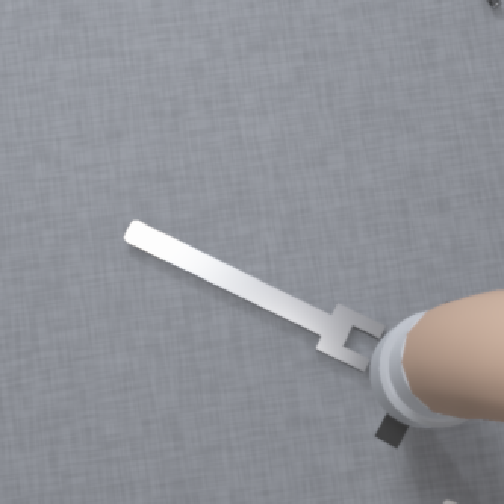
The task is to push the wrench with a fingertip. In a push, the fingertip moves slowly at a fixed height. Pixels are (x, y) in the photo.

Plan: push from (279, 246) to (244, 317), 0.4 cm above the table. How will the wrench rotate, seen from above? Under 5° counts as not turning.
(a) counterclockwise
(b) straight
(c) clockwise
a
